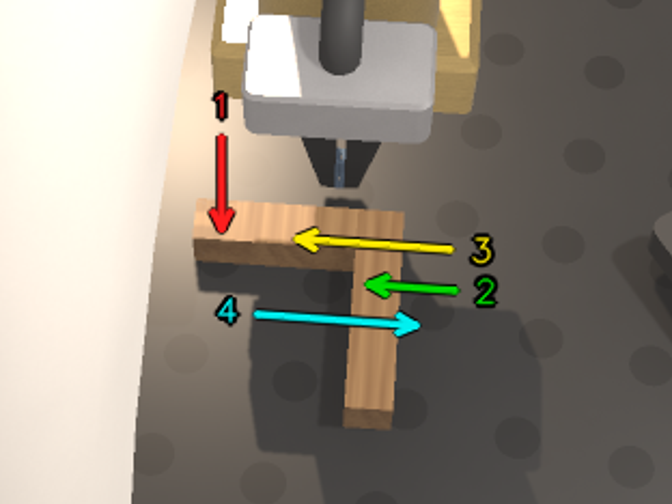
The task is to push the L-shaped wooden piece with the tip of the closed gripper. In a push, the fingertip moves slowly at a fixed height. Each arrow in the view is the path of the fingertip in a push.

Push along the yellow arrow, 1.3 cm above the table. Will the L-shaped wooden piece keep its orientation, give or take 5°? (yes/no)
no
